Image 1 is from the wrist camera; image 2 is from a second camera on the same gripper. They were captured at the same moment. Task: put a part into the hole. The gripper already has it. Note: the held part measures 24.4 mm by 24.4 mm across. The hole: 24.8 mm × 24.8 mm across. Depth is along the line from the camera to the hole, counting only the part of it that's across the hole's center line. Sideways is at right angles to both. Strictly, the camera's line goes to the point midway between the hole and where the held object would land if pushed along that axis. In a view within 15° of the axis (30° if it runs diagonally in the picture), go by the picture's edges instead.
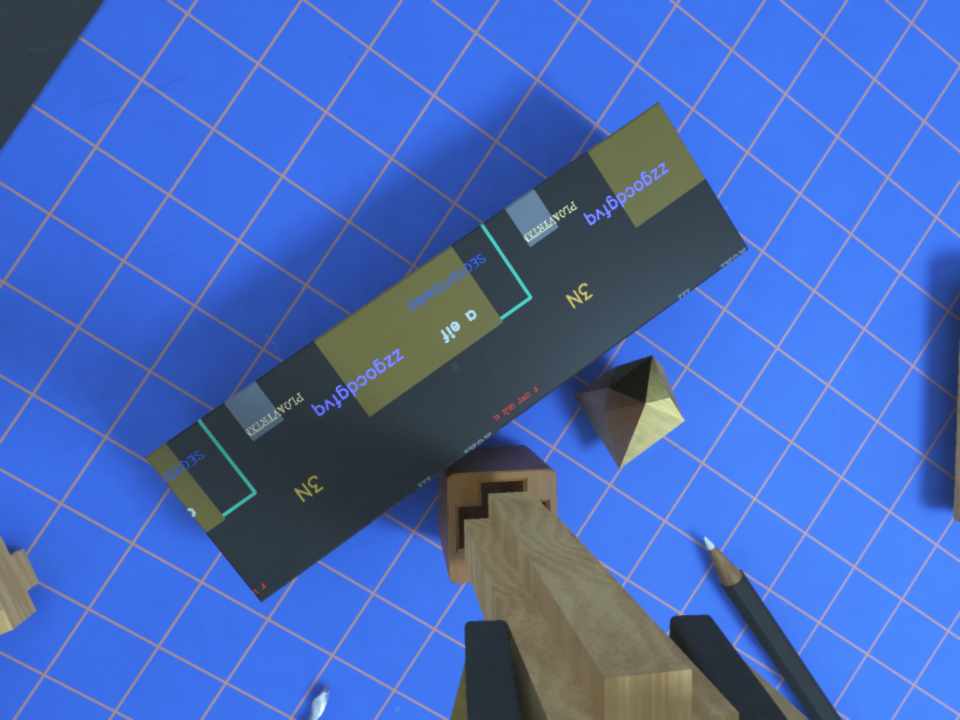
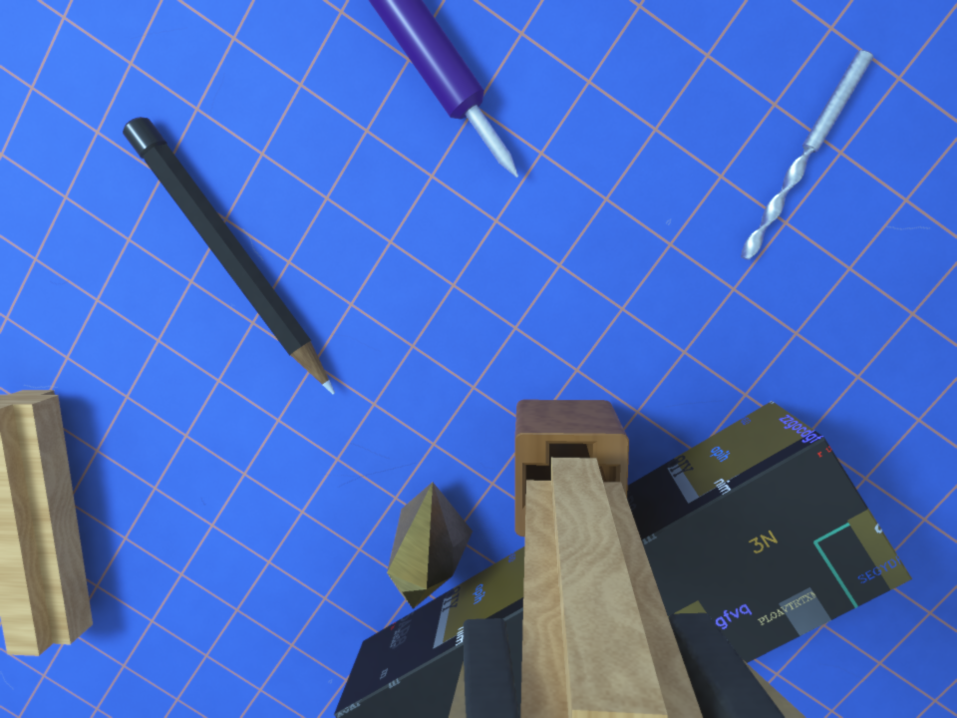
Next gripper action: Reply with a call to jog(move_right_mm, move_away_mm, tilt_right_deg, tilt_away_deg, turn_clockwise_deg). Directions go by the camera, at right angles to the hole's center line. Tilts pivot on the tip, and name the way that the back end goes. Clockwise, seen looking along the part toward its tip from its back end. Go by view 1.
jog(-0.1, -0.1, -1, 0, 0)
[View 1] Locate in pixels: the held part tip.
[510, 538]
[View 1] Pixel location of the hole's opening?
[503, 526]
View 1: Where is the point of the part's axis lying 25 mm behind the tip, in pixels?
[532, 575]
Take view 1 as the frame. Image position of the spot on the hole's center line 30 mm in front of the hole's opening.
[526, 567]
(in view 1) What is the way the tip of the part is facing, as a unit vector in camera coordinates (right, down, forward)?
[-0.15, -0.06, 0.99]
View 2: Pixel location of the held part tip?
[573, 501]
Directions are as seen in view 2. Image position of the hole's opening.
[570, 487]
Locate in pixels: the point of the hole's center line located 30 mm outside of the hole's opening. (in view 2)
[579, 539]
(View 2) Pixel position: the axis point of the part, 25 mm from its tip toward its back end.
[580, 549]
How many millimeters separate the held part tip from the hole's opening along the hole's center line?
10 mm
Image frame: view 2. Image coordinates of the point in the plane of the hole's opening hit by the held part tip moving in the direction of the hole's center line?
[570, 486]
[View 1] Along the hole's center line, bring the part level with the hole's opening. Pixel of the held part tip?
[503, 526]
